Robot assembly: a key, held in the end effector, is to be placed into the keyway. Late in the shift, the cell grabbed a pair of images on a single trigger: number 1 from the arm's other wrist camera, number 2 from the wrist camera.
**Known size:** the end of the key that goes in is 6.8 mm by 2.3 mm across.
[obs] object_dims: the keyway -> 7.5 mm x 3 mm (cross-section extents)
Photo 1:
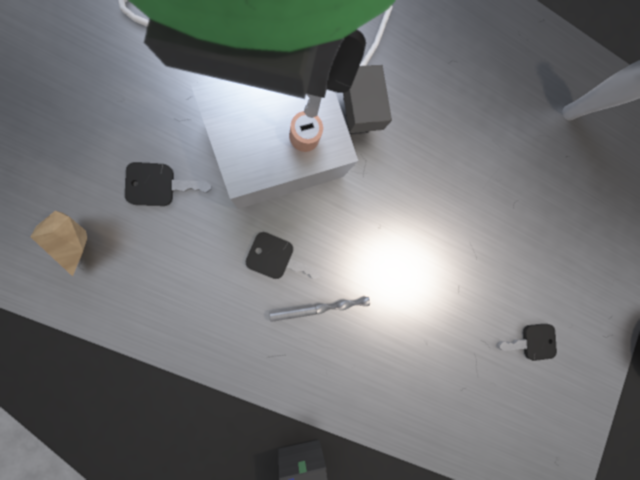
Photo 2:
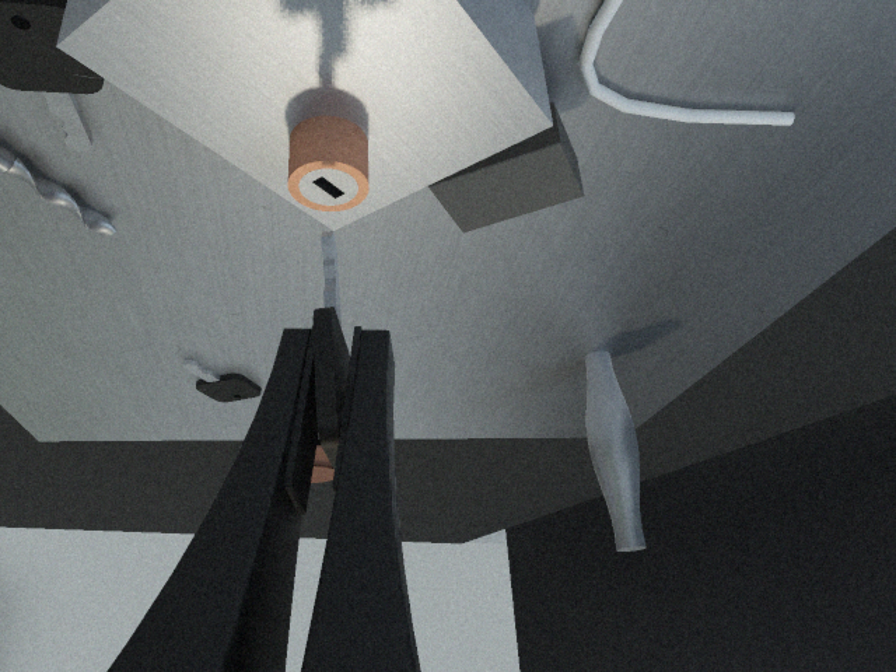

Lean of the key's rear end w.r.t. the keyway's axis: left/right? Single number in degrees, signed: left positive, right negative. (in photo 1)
2.2
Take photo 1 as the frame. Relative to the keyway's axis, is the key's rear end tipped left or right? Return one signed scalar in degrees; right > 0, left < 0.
-2.2
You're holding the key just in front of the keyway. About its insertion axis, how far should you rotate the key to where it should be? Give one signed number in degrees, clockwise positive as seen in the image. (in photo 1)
-32.3°
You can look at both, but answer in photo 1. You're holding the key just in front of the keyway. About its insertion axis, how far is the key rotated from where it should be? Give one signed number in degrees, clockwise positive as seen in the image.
+32.3°
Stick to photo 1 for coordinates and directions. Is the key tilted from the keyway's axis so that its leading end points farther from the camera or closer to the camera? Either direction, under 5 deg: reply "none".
none
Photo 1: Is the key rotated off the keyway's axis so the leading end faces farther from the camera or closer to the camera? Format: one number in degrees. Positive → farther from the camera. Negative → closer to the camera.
-3.1
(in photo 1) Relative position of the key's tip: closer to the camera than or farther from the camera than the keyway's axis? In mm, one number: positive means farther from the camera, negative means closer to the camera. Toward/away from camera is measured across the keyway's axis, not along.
0.1
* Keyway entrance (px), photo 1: (307, 127)
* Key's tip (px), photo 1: (310, 115)
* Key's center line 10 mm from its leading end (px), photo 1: (312, 103)
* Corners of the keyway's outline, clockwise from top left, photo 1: (299, 126), (312, 122), (314, 127), (301, 131)
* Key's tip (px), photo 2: (328, 234)
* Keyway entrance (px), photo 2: (328, 187)
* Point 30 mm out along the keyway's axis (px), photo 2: (327, 308)
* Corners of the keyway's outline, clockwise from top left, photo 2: (311, 181), (322, 176), (345, 193), (335, 198)
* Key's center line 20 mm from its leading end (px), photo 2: (333, 316)
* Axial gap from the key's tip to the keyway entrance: 12.3 mm
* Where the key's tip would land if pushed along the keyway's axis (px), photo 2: (329, 187)
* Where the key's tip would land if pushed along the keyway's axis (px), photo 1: (307, 126)
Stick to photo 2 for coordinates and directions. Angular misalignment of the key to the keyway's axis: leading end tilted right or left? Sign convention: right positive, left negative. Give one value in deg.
-2.7
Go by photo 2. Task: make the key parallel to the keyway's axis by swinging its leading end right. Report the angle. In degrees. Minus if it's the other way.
2.7
